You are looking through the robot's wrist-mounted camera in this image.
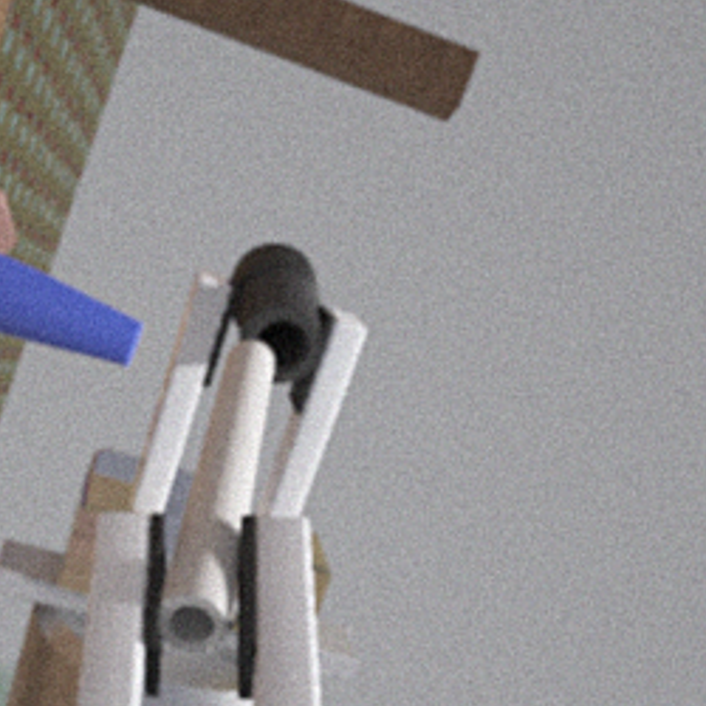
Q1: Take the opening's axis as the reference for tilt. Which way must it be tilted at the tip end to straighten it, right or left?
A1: left
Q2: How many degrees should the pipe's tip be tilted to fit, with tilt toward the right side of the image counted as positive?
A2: -5.9°
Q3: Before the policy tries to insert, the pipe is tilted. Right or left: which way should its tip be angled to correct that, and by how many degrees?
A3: Left, 5.9 degrees
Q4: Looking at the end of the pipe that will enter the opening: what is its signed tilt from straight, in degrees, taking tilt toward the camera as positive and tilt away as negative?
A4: -2.6°
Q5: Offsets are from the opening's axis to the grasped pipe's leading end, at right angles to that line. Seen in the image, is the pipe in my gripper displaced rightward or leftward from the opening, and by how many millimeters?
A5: Leftward, 6.3 mm
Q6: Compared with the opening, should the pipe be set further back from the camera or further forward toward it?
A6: Further back
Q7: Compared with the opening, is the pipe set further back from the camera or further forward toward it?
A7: Further forward
